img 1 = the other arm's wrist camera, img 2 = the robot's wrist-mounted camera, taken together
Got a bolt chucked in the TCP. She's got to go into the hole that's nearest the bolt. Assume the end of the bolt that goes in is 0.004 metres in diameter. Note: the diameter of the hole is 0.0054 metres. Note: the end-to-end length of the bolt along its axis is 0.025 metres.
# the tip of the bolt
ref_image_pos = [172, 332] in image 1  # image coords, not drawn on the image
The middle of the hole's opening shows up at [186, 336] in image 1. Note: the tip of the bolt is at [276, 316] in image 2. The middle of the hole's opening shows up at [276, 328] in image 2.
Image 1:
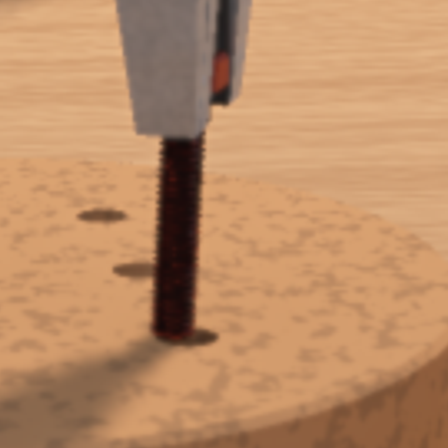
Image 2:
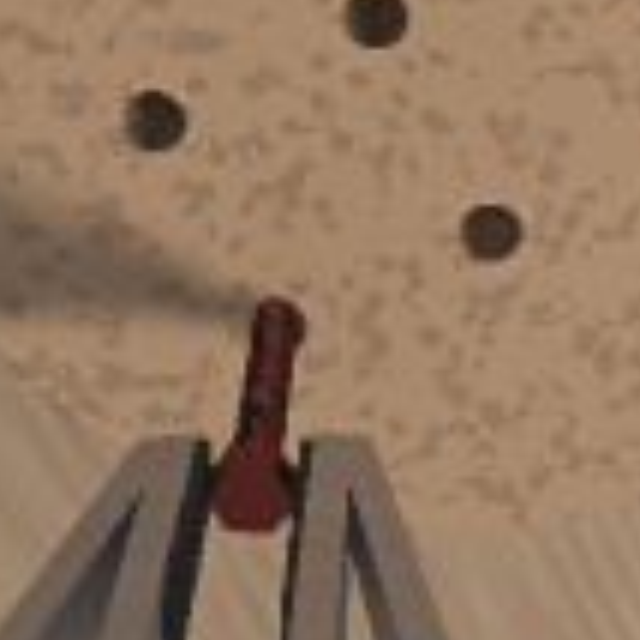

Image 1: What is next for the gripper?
Swing the bolt's tail end 2 degrees to the left, pivoting on its leading end. Move the bolt 1 mm to the right. Then slide it straight in.
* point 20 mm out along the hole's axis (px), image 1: [188, 113]
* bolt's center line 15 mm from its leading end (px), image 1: [180, 167]
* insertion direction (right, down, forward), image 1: [0.05, 0.96, 0.26]
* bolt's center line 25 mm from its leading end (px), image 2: [250, 501]
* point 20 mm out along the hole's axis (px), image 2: [256, 463]
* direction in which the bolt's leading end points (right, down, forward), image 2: [0.01, -0.40, 0.92]
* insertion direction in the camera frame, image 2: [0.01, -0.36, 0.93]
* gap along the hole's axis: 0 mm
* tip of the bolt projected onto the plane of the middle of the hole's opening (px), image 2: [277, 314]
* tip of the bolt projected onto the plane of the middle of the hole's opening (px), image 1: [172, 334]
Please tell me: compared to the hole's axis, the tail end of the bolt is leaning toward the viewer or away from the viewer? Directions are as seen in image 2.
away
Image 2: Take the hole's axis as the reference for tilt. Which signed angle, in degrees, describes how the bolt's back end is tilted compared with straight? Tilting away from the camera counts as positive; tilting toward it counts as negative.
+3°
